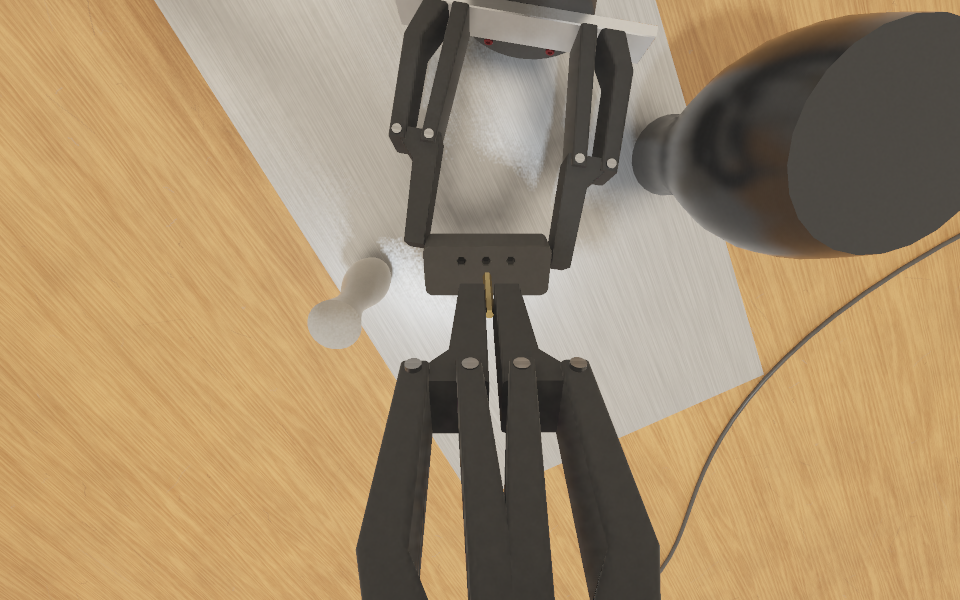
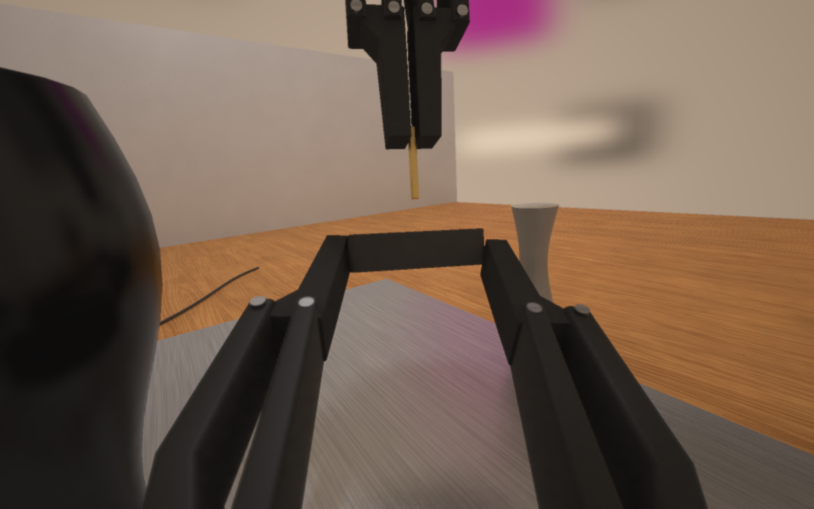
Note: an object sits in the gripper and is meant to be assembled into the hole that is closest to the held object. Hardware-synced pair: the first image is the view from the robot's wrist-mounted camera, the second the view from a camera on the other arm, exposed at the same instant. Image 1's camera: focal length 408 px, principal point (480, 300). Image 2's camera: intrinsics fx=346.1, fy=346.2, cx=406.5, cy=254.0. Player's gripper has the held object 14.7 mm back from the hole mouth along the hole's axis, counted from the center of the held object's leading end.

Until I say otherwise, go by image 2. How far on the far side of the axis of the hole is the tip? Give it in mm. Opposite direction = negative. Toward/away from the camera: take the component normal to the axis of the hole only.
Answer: 0.0
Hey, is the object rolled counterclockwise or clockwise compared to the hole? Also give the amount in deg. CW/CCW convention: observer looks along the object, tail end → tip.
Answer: Unclear from this view: somewhere between 5° clockwise and 27° counterclockwise. A closer look or another angle would help.
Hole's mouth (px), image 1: (486, 261)
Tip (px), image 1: (486, 275)
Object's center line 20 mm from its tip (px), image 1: (488, 298)
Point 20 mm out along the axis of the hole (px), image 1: (487, 281)
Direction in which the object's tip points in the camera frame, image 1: [-0.01, -0.51, 0.86]
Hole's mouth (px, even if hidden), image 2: (417, 231)
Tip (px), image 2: (415, 199)
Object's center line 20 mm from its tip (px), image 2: (412, 153)
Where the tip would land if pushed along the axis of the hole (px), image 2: (417, 231)
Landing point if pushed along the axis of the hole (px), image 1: (486, 261)
